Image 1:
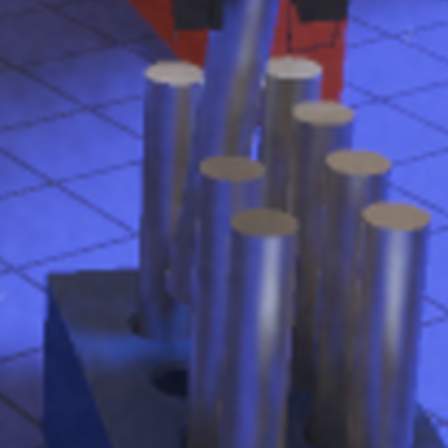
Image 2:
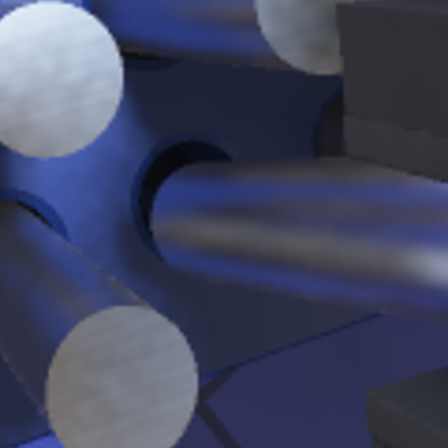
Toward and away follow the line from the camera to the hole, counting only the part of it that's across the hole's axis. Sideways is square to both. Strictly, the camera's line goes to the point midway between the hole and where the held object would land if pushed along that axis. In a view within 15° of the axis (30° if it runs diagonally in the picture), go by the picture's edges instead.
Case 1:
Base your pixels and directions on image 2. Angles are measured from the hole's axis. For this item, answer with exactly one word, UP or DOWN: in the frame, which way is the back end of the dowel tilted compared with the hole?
UP

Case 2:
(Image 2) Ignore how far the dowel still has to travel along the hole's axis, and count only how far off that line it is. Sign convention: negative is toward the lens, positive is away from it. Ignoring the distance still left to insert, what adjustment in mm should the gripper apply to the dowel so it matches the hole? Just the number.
2.8

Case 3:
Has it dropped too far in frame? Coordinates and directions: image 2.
Yes
